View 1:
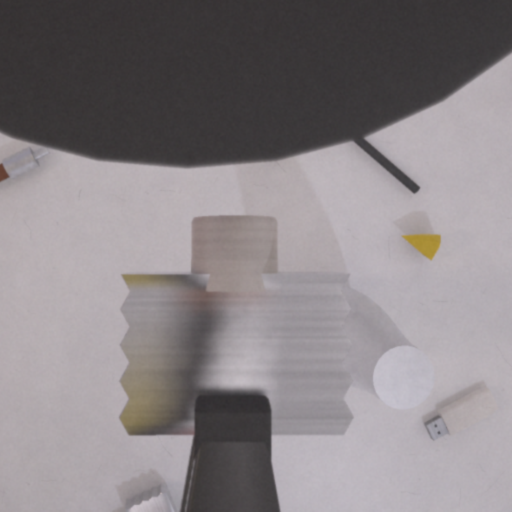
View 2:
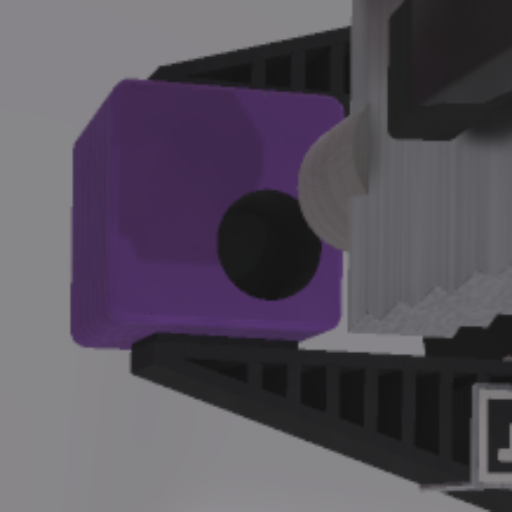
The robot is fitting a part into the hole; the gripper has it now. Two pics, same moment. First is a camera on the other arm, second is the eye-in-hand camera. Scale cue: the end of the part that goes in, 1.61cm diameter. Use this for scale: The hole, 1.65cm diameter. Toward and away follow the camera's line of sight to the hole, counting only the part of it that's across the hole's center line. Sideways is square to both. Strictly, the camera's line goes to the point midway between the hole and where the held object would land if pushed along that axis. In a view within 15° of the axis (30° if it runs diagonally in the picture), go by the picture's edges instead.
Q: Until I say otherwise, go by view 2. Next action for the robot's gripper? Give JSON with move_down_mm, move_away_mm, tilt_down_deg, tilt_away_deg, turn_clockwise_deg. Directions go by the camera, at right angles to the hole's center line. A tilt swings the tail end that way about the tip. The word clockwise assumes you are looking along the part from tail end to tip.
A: {"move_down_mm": 0.1, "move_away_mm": -0.1, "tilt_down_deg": 0, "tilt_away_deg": 0, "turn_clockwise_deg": 0}
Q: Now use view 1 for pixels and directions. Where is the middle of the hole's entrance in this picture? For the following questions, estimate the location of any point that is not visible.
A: (234, 97)
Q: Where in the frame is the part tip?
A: (234, 217)
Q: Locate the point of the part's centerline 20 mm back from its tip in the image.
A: (234, 326)
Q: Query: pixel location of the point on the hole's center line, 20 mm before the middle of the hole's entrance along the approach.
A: (235, 202)
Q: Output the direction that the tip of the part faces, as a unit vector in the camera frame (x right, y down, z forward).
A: [0.00, -1.00, 0.09]
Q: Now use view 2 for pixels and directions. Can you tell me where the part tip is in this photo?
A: (354, 191)
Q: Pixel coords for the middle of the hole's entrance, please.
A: (269, 244)
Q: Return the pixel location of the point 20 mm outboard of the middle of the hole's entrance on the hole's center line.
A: (342, 200)
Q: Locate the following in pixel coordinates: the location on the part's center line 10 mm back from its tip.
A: (402, 162)
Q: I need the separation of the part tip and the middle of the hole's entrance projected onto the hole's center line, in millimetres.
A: 22.9 mm
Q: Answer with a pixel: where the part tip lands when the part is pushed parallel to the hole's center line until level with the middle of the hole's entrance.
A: (269, 243)
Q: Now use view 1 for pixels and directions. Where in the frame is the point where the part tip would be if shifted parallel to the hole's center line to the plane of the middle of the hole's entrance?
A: (233, 97)
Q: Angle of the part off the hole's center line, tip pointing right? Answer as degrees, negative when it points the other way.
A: 0
